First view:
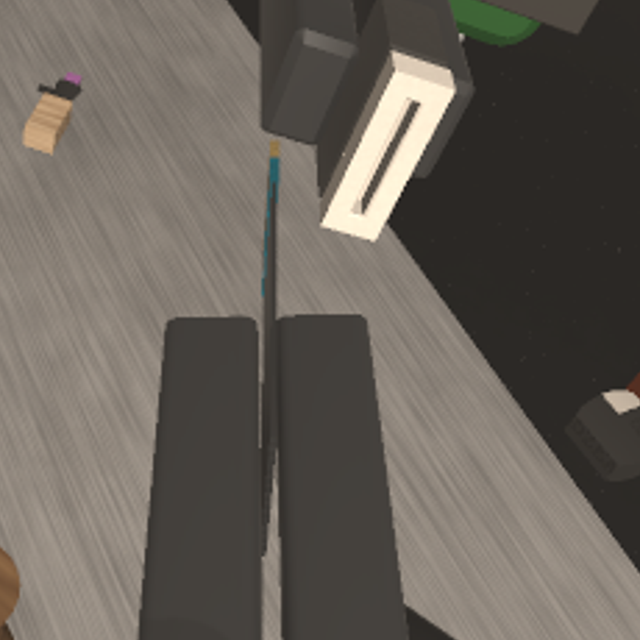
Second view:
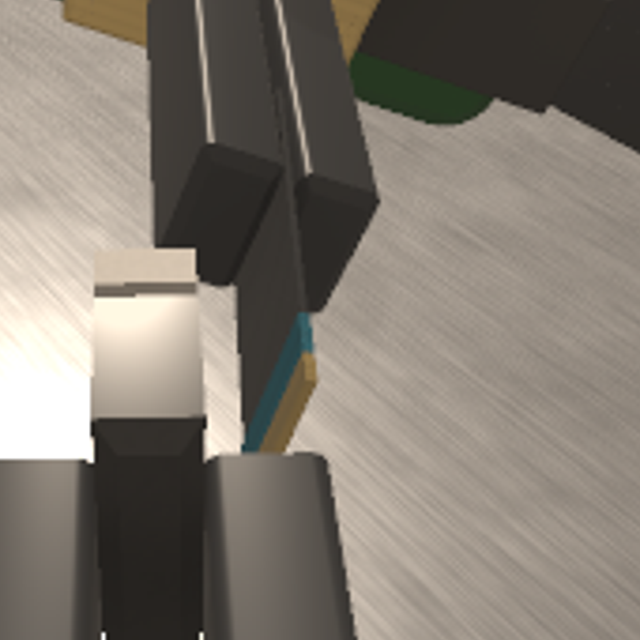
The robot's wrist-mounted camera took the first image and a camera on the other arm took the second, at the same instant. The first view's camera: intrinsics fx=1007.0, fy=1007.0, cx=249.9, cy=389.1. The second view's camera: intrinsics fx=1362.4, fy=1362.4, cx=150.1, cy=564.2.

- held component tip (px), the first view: (270, 198)
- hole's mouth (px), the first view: (384, 161)
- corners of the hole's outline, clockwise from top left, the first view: (407, 100), (420, 104), (363, 217), (350, 213)
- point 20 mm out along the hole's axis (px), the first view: (398, 257)
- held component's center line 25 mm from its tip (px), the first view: (269, 316)
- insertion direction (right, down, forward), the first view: [0.01, -0.72, 0.69]
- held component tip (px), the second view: (279, 450)
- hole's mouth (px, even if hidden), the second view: (147, 370)
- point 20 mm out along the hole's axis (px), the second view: (144, 248)
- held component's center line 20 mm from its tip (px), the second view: (269, 321)
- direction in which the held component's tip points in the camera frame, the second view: [-0.01, 0.73, -0.68]
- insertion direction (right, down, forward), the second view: [0.01, 0.71, -0.71]
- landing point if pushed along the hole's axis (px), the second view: (279, 454)
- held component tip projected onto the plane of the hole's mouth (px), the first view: (270, 196)
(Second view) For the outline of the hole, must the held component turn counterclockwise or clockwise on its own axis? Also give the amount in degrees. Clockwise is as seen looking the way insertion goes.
16° clockwise
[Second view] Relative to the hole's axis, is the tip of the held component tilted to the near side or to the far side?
far side
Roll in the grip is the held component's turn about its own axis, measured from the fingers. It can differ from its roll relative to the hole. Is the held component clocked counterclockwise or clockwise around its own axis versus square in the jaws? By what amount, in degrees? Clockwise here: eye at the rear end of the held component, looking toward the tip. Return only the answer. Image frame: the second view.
4° clockwise
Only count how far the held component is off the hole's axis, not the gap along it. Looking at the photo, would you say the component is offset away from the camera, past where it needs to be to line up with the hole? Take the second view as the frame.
Yes
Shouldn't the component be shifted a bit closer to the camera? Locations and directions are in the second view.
Yes
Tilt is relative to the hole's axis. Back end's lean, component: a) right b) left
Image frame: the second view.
a
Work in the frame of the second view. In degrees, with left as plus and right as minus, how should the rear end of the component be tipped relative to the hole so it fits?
+2°
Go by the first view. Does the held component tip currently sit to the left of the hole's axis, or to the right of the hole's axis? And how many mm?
15.5 mm left
